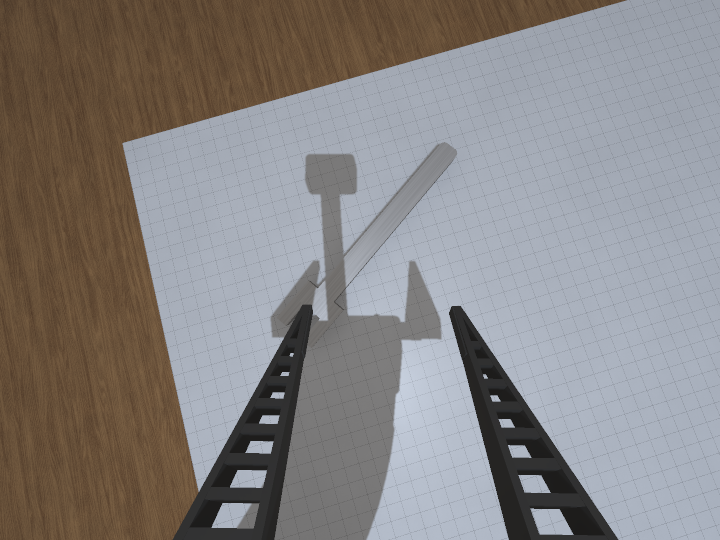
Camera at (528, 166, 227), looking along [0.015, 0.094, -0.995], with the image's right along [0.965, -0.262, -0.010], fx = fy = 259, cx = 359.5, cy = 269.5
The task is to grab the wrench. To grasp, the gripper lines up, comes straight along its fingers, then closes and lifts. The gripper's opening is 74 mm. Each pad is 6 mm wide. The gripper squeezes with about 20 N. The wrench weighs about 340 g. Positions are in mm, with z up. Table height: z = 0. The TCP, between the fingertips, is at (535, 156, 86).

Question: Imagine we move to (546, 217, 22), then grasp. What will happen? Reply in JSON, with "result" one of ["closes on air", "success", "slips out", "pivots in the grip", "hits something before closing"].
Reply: {"result": "closes on air"}

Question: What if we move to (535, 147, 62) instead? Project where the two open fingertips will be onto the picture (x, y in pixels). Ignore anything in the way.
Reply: (323, 319) and (441, 321)

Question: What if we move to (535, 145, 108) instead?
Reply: (309, 334) and (473, 336)
